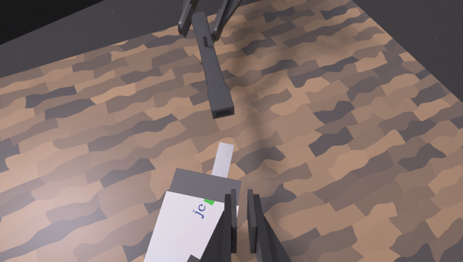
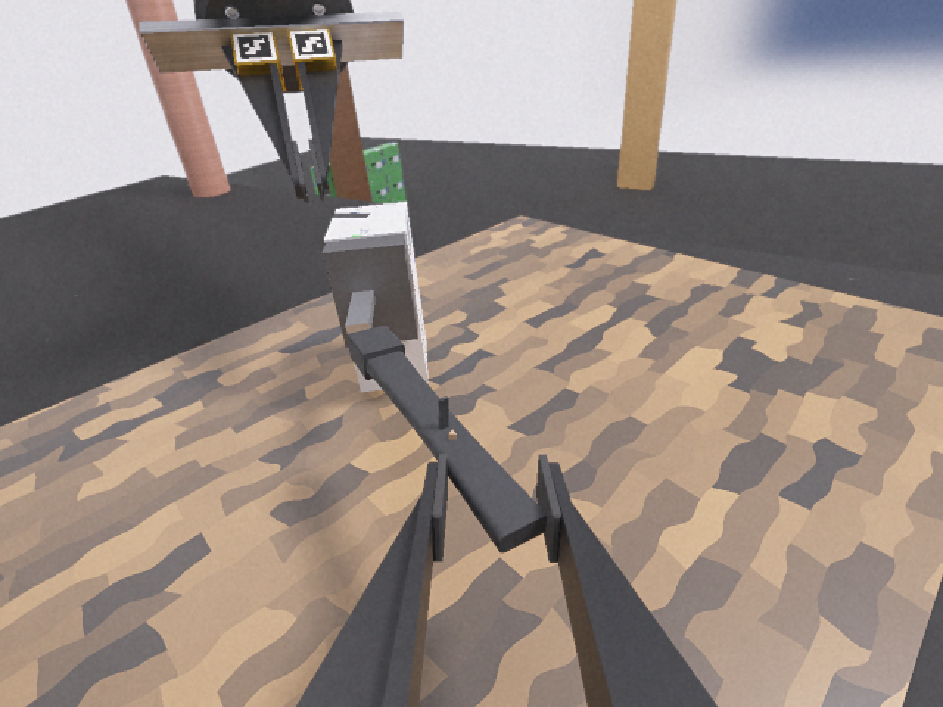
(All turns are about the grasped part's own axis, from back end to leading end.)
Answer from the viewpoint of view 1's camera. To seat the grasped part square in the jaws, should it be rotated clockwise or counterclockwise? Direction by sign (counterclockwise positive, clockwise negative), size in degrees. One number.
0

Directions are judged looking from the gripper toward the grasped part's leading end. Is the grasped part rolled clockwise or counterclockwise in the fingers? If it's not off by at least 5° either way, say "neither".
neither
